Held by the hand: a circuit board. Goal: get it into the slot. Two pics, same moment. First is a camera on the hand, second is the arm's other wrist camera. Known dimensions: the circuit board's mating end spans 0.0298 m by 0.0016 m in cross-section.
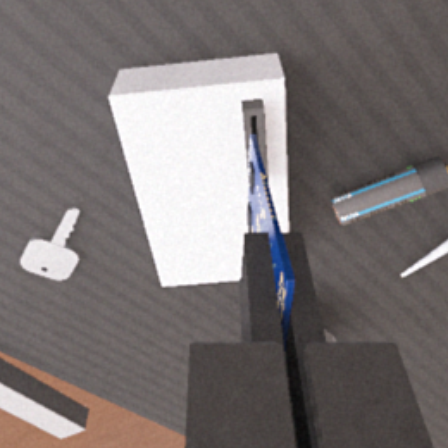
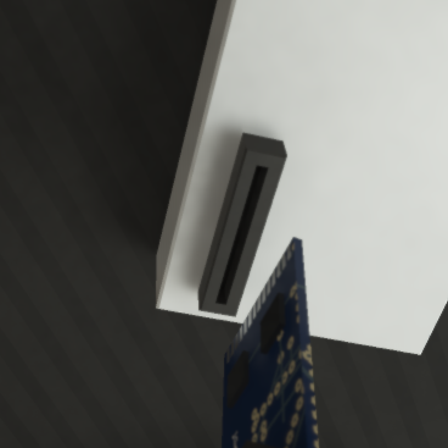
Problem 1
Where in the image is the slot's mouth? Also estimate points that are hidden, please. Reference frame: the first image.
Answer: (256, 152)

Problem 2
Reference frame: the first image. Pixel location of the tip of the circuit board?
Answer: (250, 175)

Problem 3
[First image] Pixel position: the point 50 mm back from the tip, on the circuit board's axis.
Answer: (272, 281)

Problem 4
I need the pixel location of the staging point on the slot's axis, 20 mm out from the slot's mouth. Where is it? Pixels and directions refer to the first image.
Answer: (260, 187)

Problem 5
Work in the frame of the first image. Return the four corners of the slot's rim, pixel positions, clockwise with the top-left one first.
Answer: (250, 116), (256, 115), (261, 185), (255, 185)

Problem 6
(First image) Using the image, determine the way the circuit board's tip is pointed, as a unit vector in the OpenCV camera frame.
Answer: [-0.05, -0.47, 0.88]

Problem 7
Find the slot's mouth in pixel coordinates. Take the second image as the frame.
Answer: (240, 239)

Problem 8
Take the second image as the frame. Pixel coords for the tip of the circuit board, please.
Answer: (260, 300)

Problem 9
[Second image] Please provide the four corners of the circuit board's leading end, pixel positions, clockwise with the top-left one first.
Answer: (293, 235), (302, 238), (232, 356), (224, 354)

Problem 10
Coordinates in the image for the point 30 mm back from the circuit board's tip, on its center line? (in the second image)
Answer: (262, 432)

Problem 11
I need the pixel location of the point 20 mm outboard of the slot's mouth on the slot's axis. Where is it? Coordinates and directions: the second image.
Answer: (249, 297)

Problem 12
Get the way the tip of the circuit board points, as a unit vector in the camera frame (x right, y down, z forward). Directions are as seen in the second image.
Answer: [0.06, -0.69, 0.72]

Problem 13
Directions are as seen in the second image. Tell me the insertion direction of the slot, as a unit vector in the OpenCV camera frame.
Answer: [-0.02, -0.59, 0.81]

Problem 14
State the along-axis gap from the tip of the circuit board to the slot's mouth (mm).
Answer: 16.3 mm

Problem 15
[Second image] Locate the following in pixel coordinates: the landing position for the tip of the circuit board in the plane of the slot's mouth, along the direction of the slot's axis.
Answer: (252, 253)

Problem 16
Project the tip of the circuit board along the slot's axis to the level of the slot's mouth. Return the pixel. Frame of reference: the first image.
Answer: (247, 147)

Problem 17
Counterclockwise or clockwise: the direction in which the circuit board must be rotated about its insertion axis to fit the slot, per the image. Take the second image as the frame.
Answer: counterclockwise

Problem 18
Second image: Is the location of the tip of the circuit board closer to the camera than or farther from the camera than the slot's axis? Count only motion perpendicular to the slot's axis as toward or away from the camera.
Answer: farther

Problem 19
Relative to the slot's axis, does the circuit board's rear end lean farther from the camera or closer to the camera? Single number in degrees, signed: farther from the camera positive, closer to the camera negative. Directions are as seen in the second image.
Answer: 6

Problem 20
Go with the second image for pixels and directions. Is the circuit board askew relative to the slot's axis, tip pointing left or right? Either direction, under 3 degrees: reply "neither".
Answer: right

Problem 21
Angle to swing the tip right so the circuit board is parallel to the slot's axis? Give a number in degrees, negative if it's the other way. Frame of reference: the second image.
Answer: -6

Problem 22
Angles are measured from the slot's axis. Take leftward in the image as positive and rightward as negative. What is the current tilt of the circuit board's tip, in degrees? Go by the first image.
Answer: 3°

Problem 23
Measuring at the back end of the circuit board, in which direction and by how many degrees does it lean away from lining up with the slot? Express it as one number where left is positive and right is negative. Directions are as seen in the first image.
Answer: -3°
